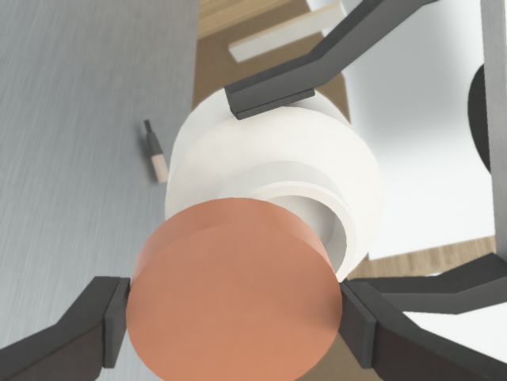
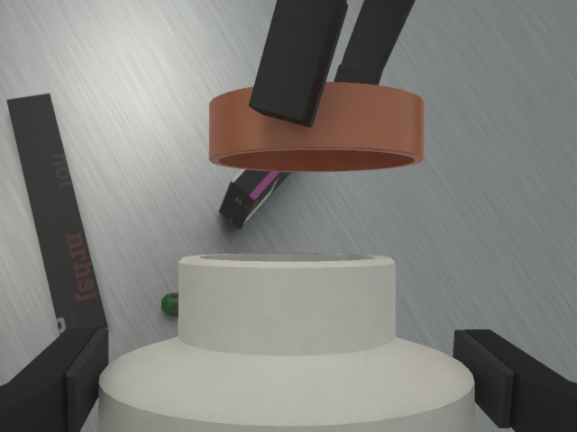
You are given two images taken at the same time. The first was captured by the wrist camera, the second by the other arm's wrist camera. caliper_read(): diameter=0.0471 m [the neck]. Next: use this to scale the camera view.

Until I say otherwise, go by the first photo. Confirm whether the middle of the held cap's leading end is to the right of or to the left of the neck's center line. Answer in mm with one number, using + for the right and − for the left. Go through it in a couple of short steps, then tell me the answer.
Leading end at [232, 285], neck at [286, 250]
Gap along the axis ≈ 23.0 mm
Pushed straight on, it lands at [228, 241]
Its miss has a component of 55.3 px to the left
Scale that way ≈ 3.2 px/mm
Offset = 55.3 / 3.2 = 17.3 mm
Final answer: -17.3
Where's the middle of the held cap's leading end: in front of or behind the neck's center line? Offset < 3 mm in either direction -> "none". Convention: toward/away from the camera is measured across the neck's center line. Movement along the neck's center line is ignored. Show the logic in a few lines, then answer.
The first photo: leading end at [232, 285], neck at [286, 250]
The second photo: leading end at [315, 162], neck at [287, 256]
Let g be the gap along the axis, d the offset away from the first photo's camera, and s the offset to the right in the first photo
s ≈ -17.3 mm
In the first photo it looks 5.3 mm out along the axis: 0.55 g + 0.83 d + 0.08 s = 5.3
In the second photo it looks 23.8 mm out along the axis: 1.0 g - 0.04 s = 23.8
Solving: g = 23.1 mm, d = -7.3 mm
Final answer: In front
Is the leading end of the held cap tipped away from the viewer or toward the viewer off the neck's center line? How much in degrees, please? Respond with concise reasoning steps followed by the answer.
Leading end at [232, 285]
10 mm back along its center line: [235, 308]
If it were straight, that would be at [235, 308]
The difference has a component of 0.0 px away from the viewer
At about 3.18 px/mm, that's 0.0 / 3.18 = 0.0 mm
Its tail end leans asin(0.0 / 10) = 0° that way
Final answer: 0°
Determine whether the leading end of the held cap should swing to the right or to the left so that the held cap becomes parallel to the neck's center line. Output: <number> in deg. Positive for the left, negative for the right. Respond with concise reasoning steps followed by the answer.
Leading end at [232, 285]
10 mm back along its center line: [235, 308]
If it were straight, that would be at [235, 308]
The difference has a component of 0.2 px to the right
At about 3.96 px/mm, that's 0.2 / 3.96 = 0.1 mm
Its tail end leans asin(0.1 / 10) = 1° that way, so its leading end points to the left
Final answer: -1
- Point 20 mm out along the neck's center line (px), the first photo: [297, 288]
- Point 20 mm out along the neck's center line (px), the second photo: [287, 166]
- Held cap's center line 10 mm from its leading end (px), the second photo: [315, 122]
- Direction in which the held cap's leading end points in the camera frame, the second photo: [0.00, 1.00, -0.02]
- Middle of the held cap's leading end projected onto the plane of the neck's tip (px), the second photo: [315, 254]
